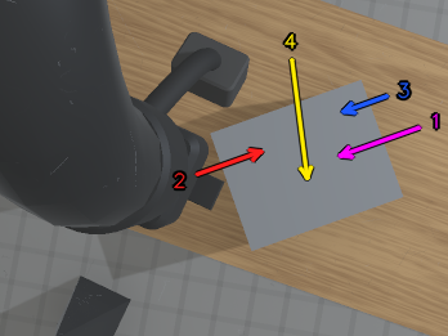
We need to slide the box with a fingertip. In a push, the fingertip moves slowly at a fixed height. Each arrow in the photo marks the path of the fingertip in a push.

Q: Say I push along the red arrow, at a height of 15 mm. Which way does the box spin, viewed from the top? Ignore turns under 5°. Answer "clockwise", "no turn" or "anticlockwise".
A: clockwise
